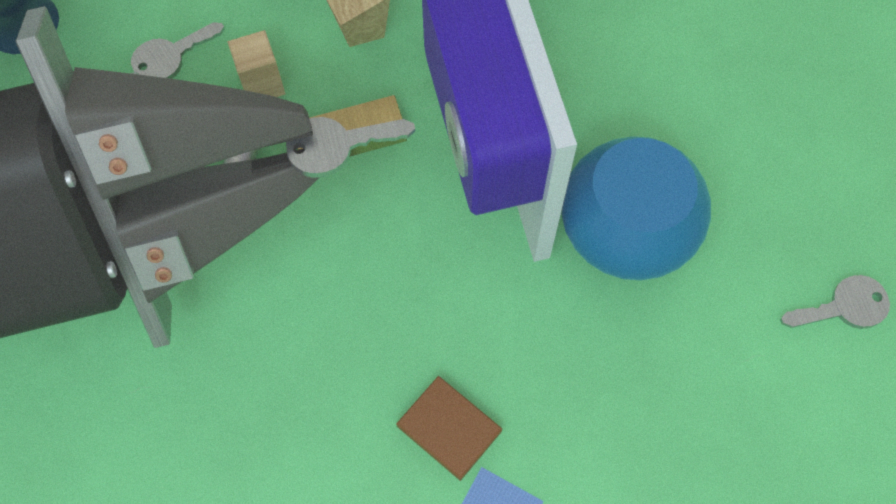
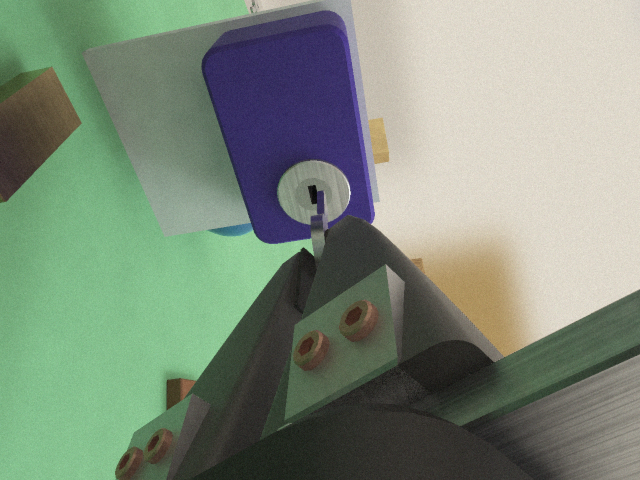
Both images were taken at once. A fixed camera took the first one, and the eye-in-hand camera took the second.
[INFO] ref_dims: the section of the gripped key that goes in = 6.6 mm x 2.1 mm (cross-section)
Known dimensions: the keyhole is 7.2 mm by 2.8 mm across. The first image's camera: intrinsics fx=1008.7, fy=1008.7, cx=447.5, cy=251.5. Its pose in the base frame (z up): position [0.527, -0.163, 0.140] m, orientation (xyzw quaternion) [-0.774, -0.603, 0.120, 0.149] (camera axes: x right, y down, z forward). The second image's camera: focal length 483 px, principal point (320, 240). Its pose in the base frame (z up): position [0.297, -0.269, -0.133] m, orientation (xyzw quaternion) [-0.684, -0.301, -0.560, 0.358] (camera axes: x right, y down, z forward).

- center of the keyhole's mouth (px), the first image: (453, 140)
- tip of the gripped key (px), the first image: (414, 127)
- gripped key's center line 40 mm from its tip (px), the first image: (292, 152)
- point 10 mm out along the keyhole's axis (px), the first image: (424, 146)
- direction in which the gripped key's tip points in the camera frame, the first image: [0.97, -0.21, 0.11]
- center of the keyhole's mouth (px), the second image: (313, 194)
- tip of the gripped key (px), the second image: (322, 195)
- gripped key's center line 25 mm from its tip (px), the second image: (323, 239)
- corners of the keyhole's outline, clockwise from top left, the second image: (307, 186), (315, 184), (319, 203), (311, 204)
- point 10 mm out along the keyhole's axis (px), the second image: (313, 209)
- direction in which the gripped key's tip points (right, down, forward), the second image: [-0.01, -0.55, 0.83]
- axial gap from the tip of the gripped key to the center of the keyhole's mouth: 11.7 mm
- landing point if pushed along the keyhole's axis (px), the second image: (322, 178)
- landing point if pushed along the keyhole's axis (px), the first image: (449, 119)

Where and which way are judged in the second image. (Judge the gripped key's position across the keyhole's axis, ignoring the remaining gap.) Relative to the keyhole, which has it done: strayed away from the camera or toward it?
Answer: toward

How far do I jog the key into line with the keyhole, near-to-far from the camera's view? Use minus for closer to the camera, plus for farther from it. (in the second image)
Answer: +6.3 mm

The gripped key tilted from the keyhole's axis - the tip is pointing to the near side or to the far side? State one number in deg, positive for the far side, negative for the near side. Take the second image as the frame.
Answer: 1

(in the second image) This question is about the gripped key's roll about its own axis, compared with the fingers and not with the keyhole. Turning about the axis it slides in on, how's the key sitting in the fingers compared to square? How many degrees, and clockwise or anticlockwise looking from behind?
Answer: 32 degrees clockwise

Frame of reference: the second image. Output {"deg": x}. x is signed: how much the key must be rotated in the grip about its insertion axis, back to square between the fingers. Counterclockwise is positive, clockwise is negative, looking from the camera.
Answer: {"deg": 32}

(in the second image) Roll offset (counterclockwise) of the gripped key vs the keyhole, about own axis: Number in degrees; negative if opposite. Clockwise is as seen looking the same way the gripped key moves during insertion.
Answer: 0

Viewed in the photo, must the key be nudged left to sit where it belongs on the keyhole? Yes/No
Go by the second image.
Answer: Yes

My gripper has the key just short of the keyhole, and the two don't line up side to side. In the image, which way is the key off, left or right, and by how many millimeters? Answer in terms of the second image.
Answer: Right, 2.8 mm
